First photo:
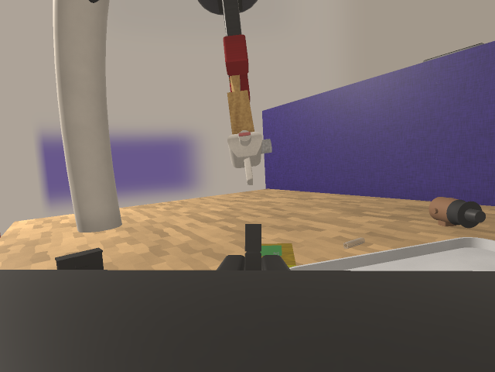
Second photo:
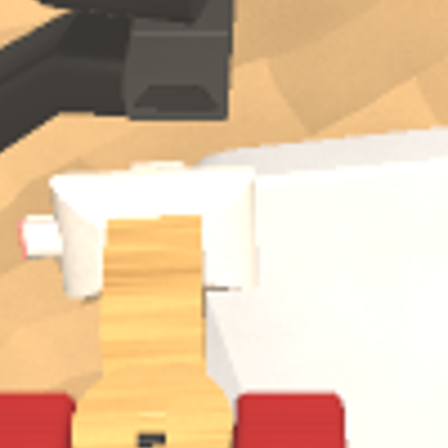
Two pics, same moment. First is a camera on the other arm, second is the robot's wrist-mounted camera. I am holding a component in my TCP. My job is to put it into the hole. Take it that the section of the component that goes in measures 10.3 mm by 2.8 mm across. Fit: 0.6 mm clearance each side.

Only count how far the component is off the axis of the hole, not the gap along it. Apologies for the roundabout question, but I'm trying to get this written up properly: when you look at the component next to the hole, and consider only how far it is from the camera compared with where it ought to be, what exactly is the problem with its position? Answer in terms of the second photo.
It's too close to the camera

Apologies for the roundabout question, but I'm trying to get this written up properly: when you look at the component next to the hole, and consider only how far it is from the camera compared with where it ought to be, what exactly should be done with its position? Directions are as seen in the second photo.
Move it farther from the camera

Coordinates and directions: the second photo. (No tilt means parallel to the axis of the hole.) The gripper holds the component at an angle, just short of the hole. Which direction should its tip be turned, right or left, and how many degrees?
Right, 3 degrees

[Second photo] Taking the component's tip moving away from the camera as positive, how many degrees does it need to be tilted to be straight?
-9°

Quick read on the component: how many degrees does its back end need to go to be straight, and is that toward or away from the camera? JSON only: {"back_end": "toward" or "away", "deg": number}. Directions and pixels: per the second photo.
{"back_end": "away", "deg": 9}

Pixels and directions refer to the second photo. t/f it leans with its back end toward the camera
true

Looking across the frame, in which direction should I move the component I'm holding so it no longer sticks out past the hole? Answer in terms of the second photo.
To the right.

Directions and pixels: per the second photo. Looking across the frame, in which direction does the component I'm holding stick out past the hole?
To the left.
